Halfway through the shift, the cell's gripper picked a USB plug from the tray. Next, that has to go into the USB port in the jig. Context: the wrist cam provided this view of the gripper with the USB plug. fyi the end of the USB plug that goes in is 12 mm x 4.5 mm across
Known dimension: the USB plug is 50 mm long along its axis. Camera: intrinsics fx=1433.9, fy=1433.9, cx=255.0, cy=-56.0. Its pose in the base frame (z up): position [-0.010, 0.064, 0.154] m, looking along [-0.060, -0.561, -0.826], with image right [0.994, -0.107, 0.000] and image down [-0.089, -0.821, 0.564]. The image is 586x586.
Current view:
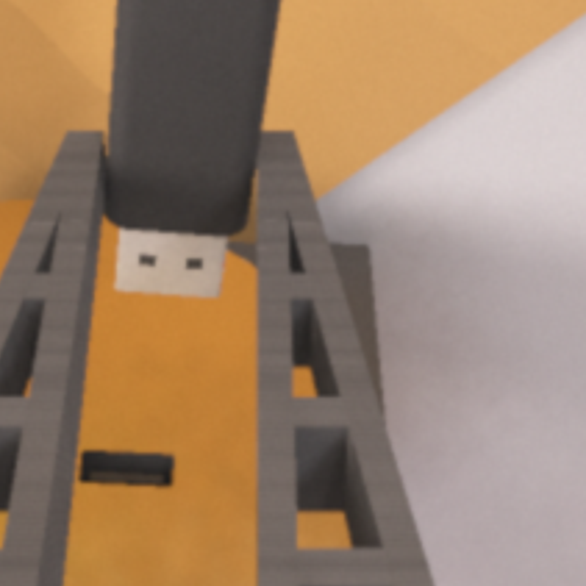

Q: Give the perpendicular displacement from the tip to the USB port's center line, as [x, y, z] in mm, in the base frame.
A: [-3.8, 0.7, -4.4]
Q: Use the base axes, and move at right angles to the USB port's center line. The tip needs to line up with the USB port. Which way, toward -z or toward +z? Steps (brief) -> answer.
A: Move to the right ≈ -3.8 mm, along [0.98, -0.19, -0.02]
Move further from the camera ≈ 4.4 mm, along [-0.02, 0.00, -1.00]
z: -3.8 × -0.02 + 4.4 × -1.0 = -4.3 mm
Final answer: -z
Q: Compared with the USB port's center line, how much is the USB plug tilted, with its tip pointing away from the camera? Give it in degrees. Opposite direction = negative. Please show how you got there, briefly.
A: If it were straight, the USB plug would be seen about 42° from end-on
It's seen about 41° from end-on
Its back end leans 42 - 41 = 1° nearer to the camera, so its tip points further from the camera
Final answer: 1
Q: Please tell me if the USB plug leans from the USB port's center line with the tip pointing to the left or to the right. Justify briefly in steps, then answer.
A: Tip at (168, 280)
30 mm back along its center line: (189, 87)
If it were straight, that would be at (181, 81)
The difference has a component of 7.7 px to the right
At about 9.61 px/mm, that's 7.7 / 9.61 = 0.8 mm
Its back end leans asin(0.8 / 30) = 2° that way, so its tip points to the left
Final answer: Left
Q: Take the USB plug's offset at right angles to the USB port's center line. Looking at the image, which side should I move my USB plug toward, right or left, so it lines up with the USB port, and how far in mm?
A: Left, 3.8 mm
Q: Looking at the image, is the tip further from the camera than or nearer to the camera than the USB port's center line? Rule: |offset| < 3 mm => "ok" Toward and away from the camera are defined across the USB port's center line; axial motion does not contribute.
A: Nearer
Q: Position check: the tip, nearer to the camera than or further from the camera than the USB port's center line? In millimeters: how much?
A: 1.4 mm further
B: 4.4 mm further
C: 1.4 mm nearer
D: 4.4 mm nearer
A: D
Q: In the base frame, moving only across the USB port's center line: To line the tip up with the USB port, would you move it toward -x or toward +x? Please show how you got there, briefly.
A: Move to the right ≈ -3.8 mm, along [0.98, -0.19, -0.02]
Move further from the camera ≈ 4.4 mm, along [-0.02, 0.00, -1.00]
x: -3.8 × 0.98 + 4.4 × -0.02 = -3.8 mm
Final answer: -x
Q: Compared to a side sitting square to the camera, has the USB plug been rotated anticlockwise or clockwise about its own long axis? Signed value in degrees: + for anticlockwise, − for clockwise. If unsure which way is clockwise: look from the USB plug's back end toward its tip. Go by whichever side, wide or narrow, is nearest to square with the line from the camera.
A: 2
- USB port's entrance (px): (127, 468)
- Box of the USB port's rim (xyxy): [77, 449, 175, 487]
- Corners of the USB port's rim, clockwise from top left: (81, 449), (175, 454), (173, 487), (77, 482)
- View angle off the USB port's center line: 35°
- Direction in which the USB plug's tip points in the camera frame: [-0.11, 0.81, 0.58]
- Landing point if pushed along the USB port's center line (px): (153, 498)
